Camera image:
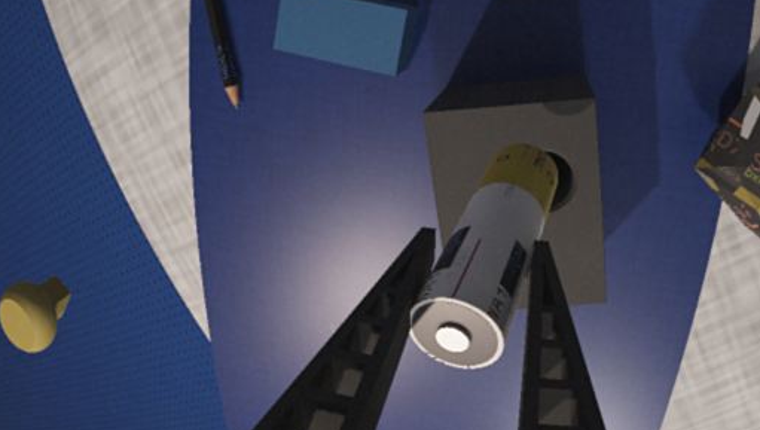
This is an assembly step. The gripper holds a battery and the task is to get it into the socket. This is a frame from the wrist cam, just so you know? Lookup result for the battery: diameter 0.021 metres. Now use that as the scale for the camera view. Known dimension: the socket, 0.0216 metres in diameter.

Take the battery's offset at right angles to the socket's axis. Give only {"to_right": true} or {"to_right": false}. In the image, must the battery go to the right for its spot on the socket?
{"to_right": true}

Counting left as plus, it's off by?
6 mm

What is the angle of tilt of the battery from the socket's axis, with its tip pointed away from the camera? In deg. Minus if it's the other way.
-12

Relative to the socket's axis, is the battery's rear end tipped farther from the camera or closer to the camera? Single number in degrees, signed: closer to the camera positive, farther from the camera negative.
-12

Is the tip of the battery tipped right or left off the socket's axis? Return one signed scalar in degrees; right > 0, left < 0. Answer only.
9

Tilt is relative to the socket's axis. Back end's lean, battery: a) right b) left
b

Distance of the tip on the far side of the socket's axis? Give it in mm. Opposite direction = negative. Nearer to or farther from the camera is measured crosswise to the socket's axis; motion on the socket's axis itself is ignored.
-12

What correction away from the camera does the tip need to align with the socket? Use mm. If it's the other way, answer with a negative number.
12

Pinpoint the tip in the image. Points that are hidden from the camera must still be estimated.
[524, 173]

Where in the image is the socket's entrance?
[543, 181]

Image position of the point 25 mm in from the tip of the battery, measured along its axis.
[505, 218]

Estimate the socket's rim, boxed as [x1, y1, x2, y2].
[513, 152, 573, 209]

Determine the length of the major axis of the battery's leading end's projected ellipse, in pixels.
69

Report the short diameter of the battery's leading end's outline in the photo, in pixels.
58

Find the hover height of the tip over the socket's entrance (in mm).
28

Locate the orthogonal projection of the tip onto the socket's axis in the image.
[542, 211]

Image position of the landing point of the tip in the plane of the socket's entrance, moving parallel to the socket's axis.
[527, 147]

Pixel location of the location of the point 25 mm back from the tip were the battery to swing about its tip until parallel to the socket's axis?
[520, 203]

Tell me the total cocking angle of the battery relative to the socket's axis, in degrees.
15
